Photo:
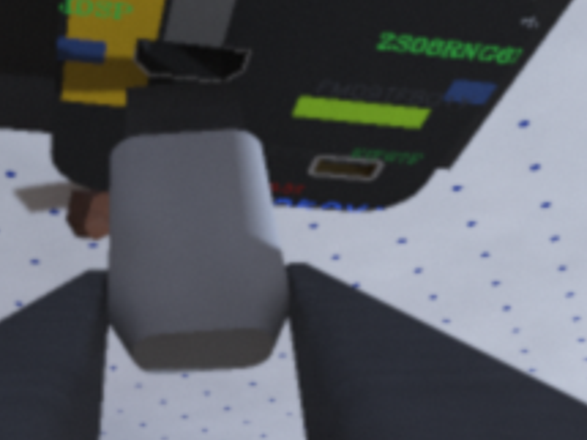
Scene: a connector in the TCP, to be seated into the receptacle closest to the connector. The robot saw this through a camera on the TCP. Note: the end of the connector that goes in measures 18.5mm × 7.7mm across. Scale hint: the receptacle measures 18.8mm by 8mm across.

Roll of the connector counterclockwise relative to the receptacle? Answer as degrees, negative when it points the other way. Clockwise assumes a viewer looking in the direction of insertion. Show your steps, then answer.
Across its leading end, its midline runs from (126, 104) to (235, 97)
Matched to the receptacle, that would run from (127, 95) to (234, 106)
So it's rolled about 11° counterclockwise
Final answer: 11
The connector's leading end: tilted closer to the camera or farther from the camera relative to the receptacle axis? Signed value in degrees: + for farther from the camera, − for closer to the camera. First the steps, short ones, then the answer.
If it were straight, the connector would be seen about 49° from end-on
It's seen about 38° from end-on
Its rear end leans 49 - 38 = 11° closer to the camera, so its leading end points farther from the camera
Final answer: 11
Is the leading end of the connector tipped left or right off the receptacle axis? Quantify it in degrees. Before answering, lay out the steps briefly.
Leading end at (181, 101)
30 mm back along its center line: (193, 234)
If it were straight, that would be at (184, 258)
The difference has a component of 9.1 px right
At about 7.02 px/mm, that's 9.1 / 7.02 = 1.3 mm
Its rear end leans asin(1.3 / 30) = 2° that way, so its leading end points left
Final answer: 2 degrees left
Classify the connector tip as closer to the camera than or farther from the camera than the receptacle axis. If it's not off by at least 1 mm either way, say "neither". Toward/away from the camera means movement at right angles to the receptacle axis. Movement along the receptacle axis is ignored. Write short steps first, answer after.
Leading end at (181, 101), receptacle at (189, 61)
Gap along the axis ≈ 6.2 mm
Pushed straight in, it lands at (180, 74)
Its miss has a component of 12.4 px farther from the camera
Scale that way ≈ 3.95 px/mm
Offset = 12.4 / 3.95 = 3.1 mm
Final answer: farther
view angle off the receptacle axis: 47 degrees
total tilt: 11 degrees
